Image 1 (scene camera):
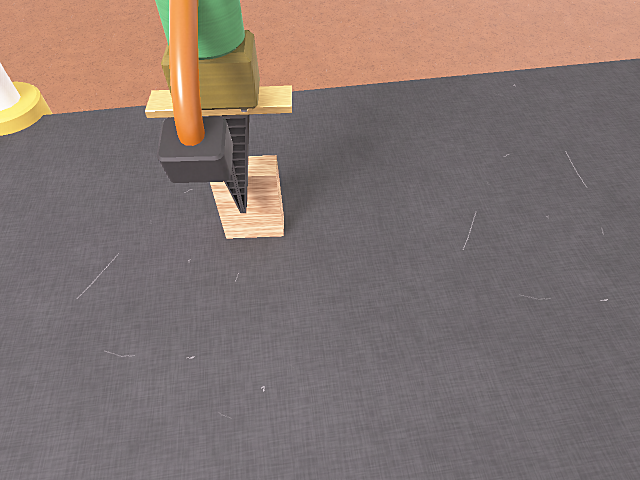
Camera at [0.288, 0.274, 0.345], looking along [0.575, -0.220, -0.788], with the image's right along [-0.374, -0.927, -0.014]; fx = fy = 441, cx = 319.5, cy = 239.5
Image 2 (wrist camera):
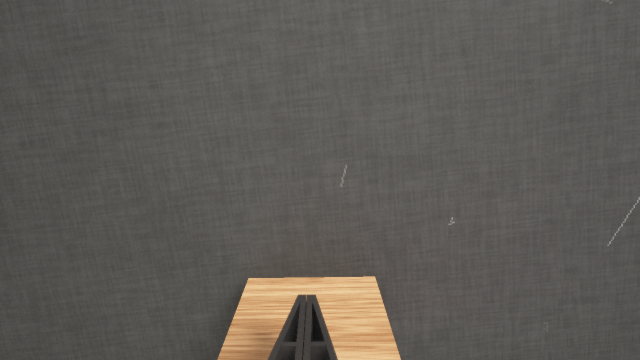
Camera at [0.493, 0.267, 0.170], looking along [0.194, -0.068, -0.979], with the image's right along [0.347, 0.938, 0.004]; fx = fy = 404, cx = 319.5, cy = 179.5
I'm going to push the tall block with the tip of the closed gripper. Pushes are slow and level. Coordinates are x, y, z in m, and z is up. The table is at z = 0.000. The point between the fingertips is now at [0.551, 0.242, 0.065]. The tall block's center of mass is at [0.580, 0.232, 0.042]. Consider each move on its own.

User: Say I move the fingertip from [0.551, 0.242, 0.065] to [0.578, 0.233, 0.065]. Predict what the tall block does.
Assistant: It starts to tip over.

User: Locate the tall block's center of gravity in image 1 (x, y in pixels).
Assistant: [249, 199]

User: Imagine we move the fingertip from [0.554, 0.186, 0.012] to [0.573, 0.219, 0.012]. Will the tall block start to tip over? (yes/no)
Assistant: no

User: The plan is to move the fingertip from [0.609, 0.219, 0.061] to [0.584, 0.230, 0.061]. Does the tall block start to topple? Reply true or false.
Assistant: true

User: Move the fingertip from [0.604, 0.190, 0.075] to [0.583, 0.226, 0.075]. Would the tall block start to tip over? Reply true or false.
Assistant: true

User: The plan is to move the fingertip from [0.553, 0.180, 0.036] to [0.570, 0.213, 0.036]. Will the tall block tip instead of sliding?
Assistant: No.
